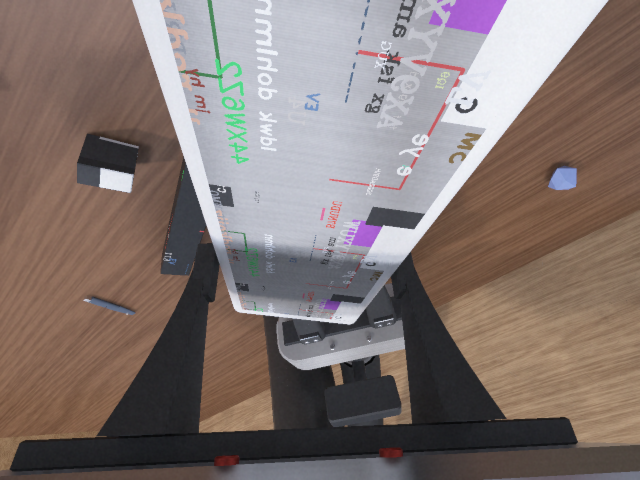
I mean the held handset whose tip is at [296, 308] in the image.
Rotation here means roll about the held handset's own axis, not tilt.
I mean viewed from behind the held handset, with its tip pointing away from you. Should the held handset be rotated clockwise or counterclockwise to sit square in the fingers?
counterclockwise
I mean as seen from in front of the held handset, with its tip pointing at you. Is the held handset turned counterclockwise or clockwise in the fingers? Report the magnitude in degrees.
6° counterclockwise
